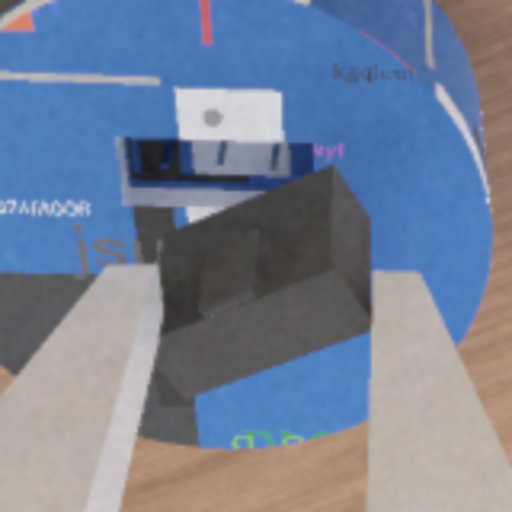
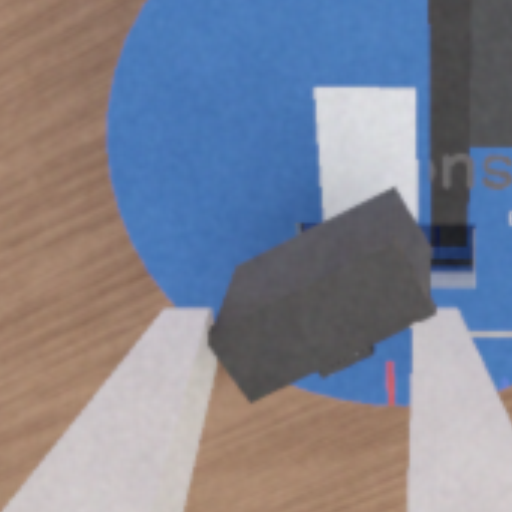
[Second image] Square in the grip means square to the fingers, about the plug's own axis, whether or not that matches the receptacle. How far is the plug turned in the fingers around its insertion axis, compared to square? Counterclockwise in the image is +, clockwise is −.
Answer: 28.4°
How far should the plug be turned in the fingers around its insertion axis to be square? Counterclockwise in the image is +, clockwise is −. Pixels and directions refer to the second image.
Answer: -28.4°
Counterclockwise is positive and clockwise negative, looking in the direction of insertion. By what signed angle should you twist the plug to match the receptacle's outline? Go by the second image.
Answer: -28.4°
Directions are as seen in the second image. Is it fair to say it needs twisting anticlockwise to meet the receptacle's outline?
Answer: No
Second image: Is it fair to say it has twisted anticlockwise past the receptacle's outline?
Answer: Yes
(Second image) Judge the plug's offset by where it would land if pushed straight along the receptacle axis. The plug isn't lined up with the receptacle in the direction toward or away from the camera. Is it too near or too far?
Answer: Too near
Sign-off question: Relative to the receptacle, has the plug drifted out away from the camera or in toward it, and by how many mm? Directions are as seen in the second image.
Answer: In toward the camera, 2.2 mm
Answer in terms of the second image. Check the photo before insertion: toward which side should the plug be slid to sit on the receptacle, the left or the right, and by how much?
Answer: The right, 6.2 mm
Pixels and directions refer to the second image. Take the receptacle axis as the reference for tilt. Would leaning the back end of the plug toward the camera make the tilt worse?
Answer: Yes
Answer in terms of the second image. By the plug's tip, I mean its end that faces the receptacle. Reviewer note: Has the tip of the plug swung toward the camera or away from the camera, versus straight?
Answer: The tip has swung 5.3° away from the camera.
